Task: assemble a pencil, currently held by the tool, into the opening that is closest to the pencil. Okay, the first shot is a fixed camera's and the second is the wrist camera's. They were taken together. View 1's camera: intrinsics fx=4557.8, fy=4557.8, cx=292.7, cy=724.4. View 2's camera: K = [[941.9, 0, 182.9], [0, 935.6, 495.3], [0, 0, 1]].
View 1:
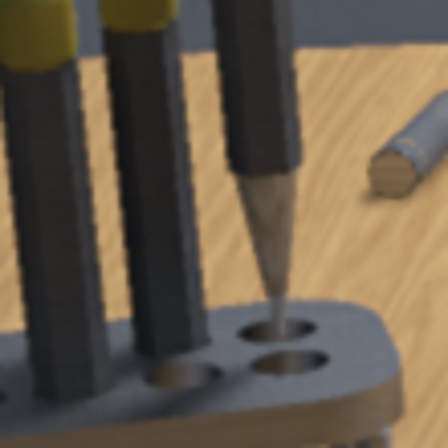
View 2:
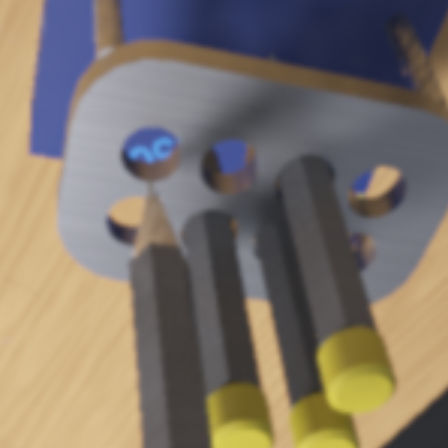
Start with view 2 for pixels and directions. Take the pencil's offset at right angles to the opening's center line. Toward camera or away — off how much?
4 mm away from the camera.
